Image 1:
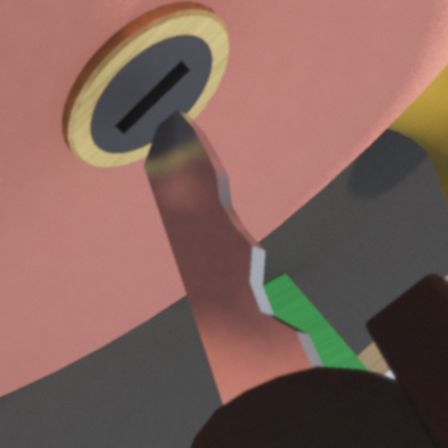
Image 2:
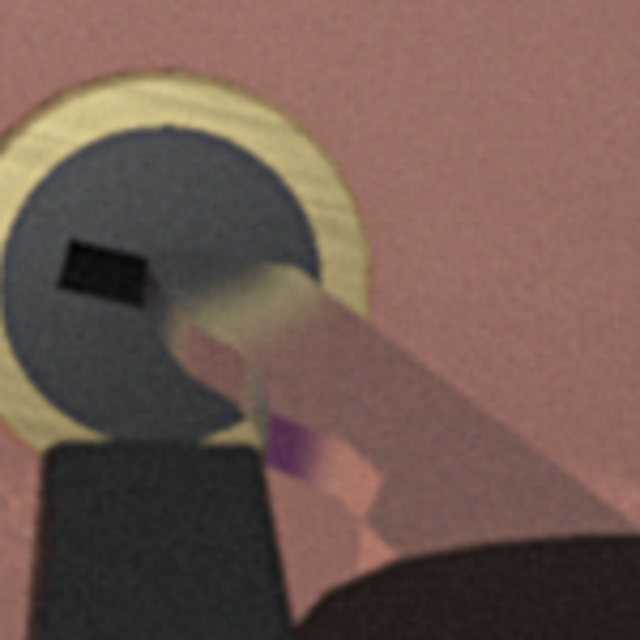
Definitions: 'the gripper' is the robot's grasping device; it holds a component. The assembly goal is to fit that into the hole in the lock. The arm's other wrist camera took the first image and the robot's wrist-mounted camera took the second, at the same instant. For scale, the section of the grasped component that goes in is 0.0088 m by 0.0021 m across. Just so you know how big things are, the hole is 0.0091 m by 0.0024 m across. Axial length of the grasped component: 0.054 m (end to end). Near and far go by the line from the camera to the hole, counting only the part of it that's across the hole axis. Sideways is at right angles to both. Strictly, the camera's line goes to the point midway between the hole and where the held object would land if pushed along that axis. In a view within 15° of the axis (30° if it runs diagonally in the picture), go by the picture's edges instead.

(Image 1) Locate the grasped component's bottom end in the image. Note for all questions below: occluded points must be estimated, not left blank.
(173, 120)
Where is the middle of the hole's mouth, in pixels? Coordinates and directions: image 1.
(151, 98)
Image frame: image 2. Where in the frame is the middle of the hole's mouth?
(160, 286)
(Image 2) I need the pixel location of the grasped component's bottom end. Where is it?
(173, 273)
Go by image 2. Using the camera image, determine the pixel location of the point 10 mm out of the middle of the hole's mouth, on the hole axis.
(194, 325)
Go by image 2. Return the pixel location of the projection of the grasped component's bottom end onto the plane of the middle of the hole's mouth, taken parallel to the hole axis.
(162, 263)
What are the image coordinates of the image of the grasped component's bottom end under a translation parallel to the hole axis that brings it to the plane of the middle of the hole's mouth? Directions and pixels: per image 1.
(156, 101)
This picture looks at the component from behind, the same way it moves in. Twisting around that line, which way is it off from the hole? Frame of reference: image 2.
Counterclockwise.
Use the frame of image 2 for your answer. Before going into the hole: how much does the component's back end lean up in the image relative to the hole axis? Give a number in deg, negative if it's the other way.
-10
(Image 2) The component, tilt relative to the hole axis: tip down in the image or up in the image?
up
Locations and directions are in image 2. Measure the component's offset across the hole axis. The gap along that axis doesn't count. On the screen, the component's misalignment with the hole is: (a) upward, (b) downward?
(a) upward
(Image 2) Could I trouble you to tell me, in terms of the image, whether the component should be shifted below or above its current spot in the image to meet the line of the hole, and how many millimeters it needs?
Below, 1.1 mm
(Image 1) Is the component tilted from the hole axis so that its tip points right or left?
right
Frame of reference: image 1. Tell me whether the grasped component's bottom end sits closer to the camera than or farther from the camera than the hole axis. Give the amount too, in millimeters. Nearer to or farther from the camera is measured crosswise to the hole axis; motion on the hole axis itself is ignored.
1.1 mm farther
